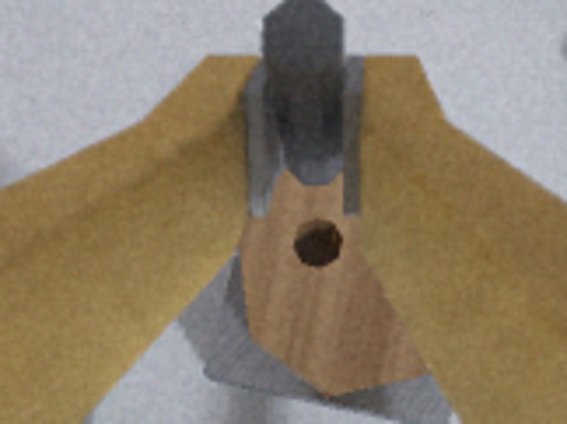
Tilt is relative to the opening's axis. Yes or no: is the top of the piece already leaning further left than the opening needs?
yes

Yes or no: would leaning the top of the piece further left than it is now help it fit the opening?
no

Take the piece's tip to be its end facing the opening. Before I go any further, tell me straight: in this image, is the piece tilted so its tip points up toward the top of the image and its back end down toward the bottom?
No

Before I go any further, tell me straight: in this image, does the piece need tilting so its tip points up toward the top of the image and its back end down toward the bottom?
Yes

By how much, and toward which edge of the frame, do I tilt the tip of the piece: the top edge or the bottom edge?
3° toward the top edge

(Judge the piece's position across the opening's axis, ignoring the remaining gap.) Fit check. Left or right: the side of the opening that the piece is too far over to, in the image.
Left
